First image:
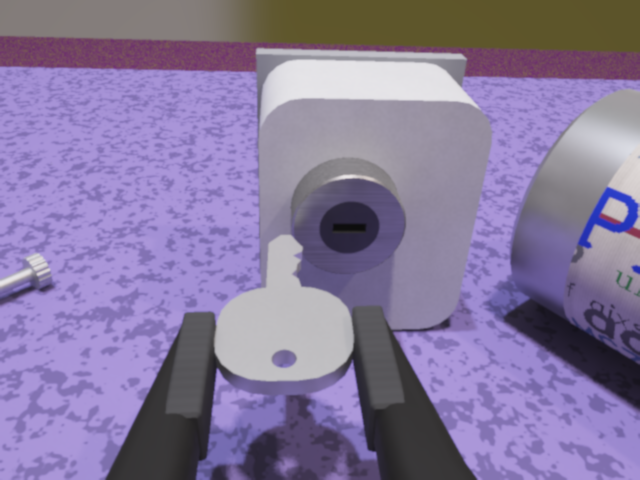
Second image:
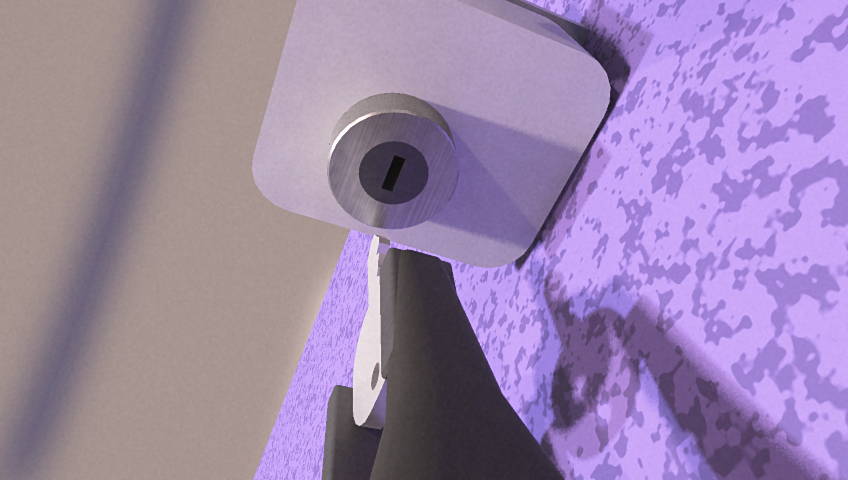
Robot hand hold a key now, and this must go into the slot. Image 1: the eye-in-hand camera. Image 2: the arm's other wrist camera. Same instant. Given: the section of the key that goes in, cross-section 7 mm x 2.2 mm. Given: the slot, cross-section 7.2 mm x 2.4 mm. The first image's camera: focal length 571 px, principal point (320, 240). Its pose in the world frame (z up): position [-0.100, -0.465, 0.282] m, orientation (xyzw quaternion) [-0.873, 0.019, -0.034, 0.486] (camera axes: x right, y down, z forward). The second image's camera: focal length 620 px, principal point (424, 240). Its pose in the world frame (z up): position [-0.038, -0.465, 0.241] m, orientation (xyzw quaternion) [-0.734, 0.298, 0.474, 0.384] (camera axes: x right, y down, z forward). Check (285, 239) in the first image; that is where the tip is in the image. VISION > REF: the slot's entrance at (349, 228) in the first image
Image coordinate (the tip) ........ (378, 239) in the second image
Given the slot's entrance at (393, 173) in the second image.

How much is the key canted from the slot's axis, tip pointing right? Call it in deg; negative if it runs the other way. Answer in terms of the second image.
-1
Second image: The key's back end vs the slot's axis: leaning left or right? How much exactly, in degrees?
1° right
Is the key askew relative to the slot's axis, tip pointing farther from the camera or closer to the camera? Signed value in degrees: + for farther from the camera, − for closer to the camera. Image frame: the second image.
-2
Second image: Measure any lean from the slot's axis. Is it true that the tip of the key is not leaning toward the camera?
No
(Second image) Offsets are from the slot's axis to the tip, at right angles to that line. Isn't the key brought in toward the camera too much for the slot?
No
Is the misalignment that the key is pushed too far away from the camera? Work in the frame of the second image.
Yes
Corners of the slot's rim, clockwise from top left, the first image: (333, 223), (366, 223), (365, 232), (332, 232)
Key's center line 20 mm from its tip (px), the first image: (285, 299)
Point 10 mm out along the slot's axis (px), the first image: (354, 253)
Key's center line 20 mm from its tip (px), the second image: (381, 305)
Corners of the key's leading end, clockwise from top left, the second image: (374, 234), (385, 236), (381, 245), (371, 242)
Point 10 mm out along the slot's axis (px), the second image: (395, 199)
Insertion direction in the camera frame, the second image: [-0.07, -0.53, 0.85]
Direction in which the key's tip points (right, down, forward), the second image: [-0.09, -0.55, 0.83]
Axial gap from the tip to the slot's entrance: 1.7 mm
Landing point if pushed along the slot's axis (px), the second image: (377, 235)
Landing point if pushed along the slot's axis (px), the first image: (285, 235)
